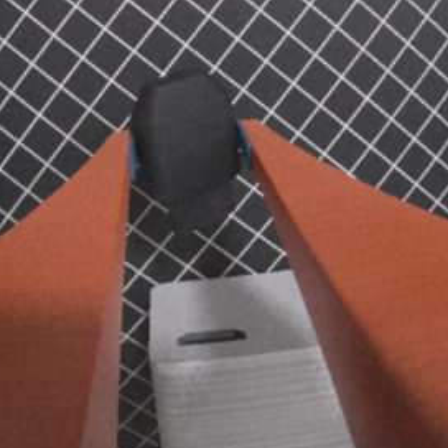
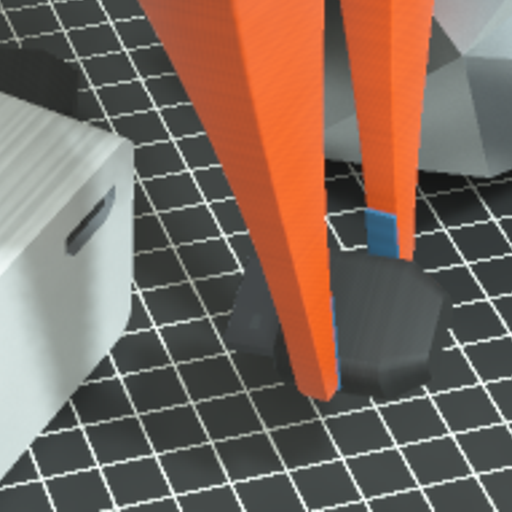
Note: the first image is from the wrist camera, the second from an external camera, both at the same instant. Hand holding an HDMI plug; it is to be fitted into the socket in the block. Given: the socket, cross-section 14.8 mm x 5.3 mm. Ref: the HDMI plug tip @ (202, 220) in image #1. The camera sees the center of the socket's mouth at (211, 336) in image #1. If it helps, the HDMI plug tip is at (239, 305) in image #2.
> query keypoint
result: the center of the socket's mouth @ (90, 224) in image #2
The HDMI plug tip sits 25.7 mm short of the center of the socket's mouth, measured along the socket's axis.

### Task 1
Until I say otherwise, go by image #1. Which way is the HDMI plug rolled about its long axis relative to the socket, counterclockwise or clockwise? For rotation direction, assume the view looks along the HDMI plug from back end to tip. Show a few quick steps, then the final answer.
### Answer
Across its tip, its midline runs from (173, 233) to (230, 208)
Matched to the socket, that would run from (169, 226) to (235, 214)
So it's rolled about 26° counterclockwise
Answer: Counterclockwise
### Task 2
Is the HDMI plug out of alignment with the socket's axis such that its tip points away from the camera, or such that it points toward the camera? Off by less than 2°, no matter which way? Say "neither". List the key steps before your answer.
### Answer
If it were straight, the HDMI plug would be seen about 70° from end-on
It's seen about 60° from end-on
Its back end leans 70 - 60 = 10° toward the camera, so its tip points away from the camera
Answer: Away
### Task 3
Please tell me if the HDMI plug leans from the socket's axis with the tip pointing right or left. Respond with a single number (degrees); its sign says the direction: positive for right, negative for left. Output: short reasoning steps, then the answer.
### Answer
Tip at (202, 220)
30 mm back along its center line: (176, 85)
If it were straight, that would be at (191, 78)
The difference has a component of 15.2 px left
At about 5.13 px/mm, that's 15.2 / 5.13 = 3.0 mm
Its back end leans asin(3.0 / 30) = 6° that way, so its tip points right
Answer: 6
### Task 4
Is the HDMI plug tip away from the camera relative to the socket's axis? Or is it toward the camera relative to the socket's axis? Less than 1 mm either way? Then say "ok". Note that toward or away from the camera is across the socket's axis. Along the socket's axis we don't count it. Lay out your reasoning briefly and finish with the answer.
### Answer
Image #1: tip at (202, 220), socket at (211, 336)
Image #2: tip at (239, 305), socket at (90, 224)
Let g be the gap along the axis, d the offset away from image #1's camera, and s the offset to the right in image #1
s ≈ 0.0 mm
In image #1 it looks 24.3 mm out along the axis: 0.86 g + 0.51 d = 24.3
In image #2 it looks 3.3 mm across the axis (down is positive): 0.75 d + 0.66 s = 3.3
Solving: g = 25.6 mm, d = 4.4 mm
Answer: Away
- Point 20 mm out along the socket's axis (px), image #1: (205, 253)
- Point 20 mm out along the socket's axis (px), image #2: (206, 268)
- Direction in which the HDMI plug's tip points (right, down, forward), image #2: [-0.90, -0.05, 0.44]
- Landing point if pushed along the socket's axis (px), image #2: (90, 247)
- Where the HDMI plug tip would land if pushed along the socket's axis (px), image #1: (210, 327)
